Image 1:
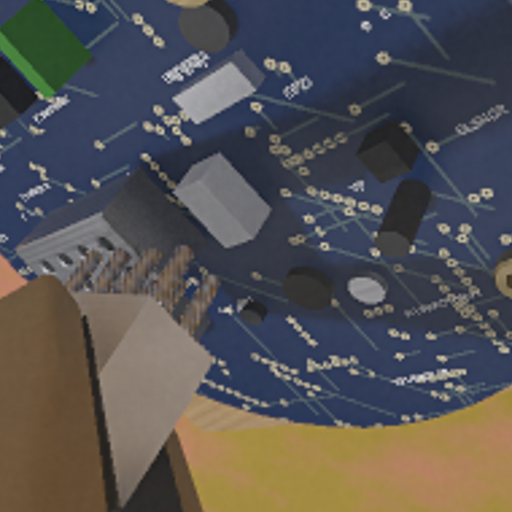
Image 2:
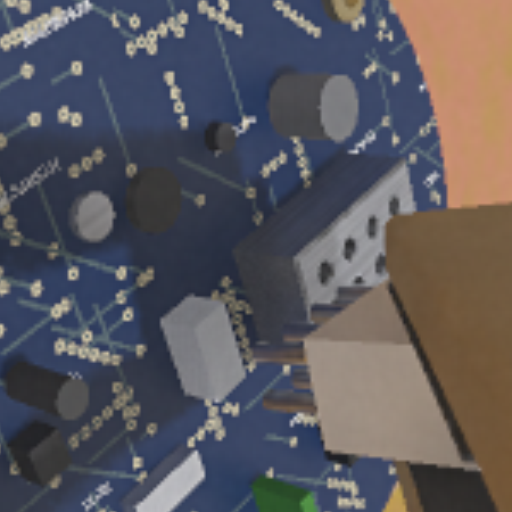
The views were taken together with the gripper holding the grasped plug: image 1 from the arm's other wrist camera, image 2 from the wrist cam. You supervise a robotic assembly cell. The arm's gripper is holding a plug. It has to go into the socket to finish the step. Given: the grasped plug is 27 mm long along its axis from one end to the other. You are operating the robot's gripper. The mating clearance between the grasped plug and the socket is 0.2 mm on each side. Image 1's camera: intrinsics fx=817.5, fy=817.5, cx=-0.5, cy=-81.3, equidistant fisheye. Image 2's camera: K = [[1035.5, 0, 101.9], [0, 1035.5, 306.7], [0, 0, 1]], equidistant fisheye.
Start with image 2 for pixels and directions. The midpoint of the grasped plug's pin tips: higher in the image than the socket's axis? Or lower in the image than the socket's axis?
Lower
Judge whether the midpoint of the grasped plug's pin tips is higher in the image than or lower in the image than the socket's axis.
Lower
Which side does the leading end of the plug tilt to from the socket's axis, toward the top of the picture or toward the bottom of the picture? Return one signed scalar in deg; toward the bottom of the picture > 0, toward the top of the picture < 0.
8
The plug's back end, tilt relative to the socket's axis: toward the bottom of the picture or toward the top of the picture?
Up
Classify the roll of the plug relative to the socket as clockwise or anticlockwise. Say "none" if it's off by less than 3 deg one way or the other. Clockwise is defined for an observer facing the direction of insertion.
Clockwise
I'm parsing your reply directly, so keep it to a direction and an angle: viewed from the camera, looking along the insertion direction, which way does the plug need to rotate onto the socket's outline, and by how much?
counterclockwise 11°
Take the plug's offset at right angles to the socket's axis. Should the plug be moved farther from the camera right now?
Yes
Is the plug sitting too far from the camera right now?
No
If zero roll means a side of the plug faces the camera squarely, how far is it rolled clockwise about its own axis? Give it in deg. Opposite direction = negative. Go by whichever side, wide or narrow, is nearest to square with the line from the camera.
-25
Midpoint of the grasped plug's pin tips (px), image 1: (151, 267)
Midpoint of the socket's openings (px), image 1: (87, 270)
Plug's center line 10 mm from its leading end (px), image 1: (105, 338)
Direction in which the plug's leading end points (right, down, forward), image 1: [0.57, -0.55, 0.61]
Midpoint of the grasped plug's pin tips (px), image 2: (306, 345)
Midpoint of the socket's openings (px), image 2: (367, 256)
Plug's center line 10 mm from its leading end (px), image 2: (390, 349)
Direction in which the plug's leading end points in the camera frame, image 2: [-0.68, -0.02, 0.73]
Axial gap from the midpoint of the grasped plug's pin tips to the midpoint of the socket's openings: 3.6 mm
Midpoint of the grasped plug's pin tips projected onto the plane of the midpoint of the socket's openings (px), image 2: (278, 338)
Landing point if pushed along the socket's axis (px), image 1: (167, 245)
